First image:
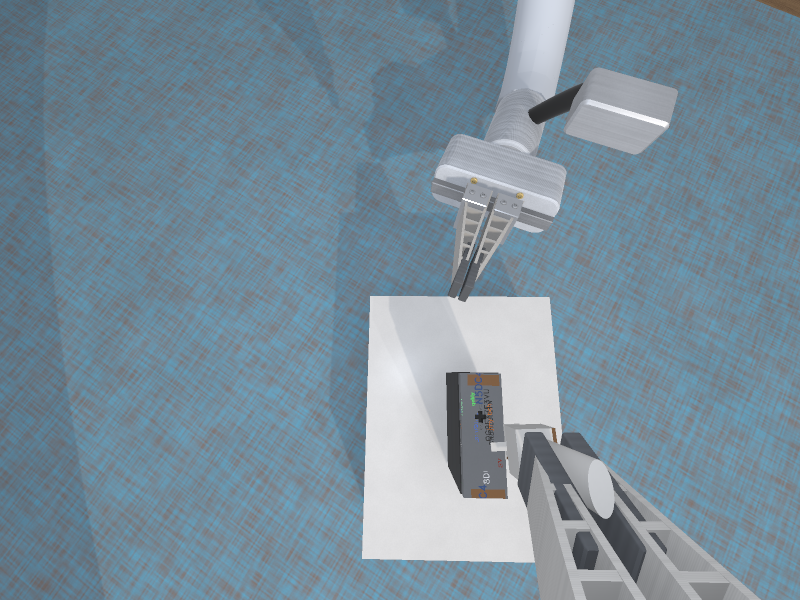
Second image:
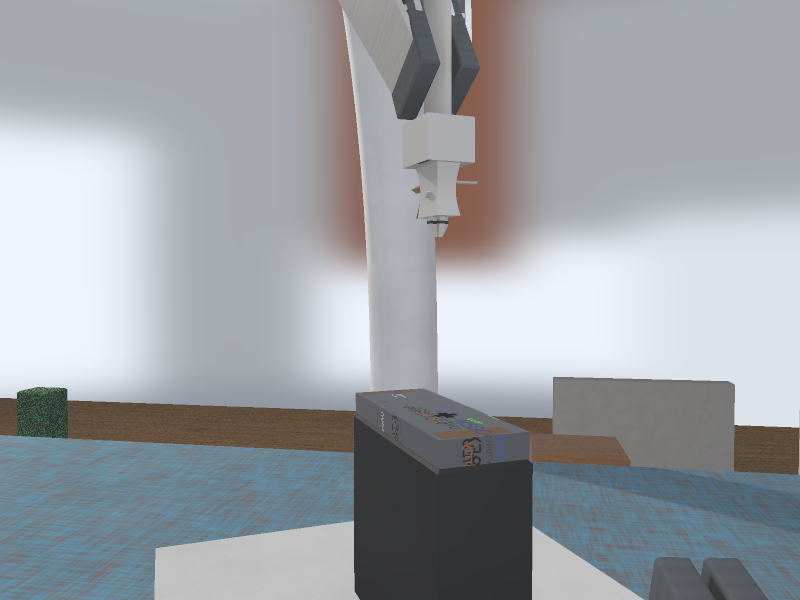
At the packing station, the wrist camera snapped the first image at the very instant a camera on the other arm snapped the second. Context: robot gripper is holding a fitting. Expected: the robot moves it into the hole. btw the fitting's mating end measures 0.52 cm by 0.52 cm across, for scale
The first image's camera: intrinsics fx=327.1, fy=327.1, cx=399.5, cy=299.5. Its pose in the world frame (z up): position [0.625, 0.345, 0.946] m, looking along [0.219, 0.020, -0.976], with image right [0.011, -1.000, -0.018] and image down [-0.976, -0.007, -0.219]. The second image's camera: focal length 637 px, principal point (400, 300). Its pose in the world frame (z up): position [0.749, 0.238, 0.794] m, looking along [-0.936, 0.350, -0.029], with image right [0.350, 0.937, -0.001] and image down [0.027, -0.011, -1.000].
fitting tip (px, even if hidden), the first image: (508, 439)
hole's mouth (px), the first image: (480, 416)
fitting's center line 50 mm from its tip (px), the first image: (572, 473)
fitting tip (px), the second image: (437, 236)
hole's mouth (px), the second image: (446, 415)
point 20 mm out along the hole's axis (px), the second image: (446, 336)
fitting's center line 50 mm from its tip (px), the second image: (437, 36)
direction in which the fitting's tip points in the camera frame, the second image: [0.01, 1.00, 0.06]
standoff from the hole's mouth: 45.3 mm
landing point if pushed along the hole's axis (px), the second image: (437, 413)
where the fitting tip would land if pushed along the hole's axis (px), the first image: (482, 422)
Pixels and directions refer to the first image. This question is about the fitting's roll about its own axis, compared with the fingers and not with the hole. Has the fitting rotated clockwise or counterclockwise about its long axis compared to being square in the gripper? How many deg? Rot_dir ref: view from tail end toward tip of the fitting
counterclockwise, 3 degrees
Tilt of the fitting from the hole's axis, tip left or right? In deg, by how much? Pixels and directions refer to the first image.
left, 1 degree
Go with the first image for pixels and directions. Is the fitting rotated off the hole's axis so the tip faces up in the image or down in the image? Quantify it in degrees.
down, 1 degree
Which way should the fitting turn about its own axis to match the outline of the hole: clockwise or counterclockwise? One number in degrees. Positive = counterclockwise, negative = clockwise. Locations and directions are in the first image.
-3
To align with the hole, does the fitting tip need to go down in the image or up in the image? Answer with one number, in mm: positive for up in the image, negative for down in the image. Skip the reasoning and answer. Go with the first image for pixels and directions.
+2.8
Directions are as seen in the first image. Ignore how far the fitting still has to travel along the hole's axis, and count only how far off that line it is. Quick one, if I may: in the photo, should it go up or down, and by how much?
Up, 2.8 mm
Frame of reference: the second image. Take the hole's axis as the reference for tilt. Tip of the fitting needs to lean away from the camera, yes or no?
No
